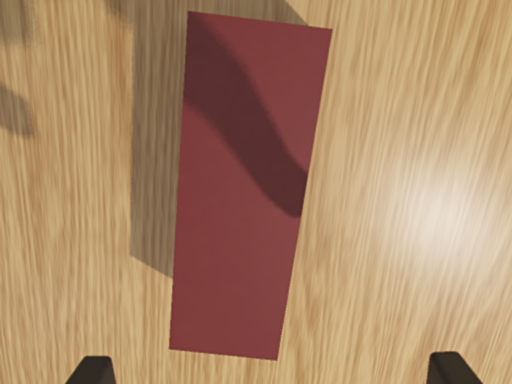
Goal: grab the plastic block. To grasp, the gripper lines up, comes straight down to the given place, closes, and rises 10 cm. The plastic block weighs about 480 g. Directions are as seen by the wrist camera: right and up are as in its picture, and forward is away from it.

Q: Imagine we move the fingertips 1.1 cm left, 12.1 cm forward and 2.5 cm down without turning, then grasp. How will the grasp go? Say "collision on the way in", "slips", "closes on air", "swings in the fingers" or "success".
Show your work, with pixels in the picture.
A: Open fingertips: (164, 331) and (326, 329)
Their height above the table: 2.3 cm
Way in: clear.
The fingers overlap it by 3.4 cm from their tips.
They meet a corner or a slope.
That's too steep for friction to hold.
Answer: slips

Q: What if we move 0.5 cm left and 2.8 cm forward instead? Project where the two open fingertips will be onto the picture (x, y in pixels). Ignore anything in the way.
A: (127, 346) and (383, 343)

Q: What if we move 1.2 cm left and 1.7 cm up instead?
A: (77, 326) and (387, 322)

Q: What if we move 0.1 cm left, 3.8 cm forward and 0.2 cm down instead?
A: (144, 342) and (385, 339)

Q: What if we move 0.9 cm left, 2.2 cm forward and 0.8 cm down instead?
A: (112, 373) and (377, 370)
